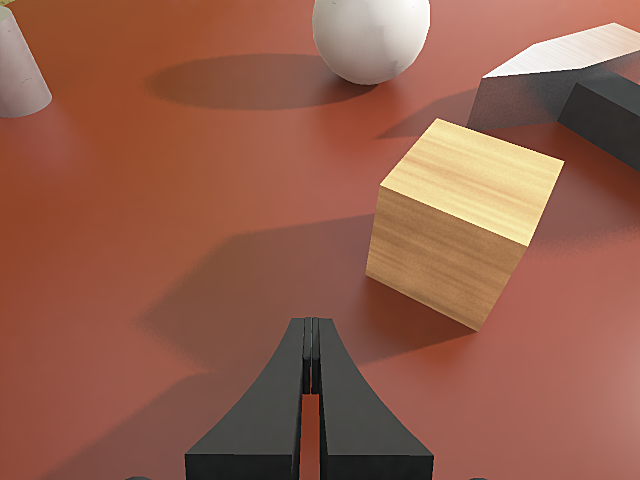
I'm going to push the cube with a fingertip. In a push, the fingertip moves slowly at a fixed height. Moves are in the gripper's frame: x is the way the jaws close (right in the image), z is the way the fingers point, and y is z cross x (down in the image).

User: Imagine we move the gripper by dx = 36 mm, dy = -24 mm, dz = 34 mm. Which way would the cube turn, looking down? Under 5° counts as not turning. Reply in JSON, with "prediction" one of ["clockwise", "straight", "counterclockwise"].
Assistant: {"prediction": "clockwise"}
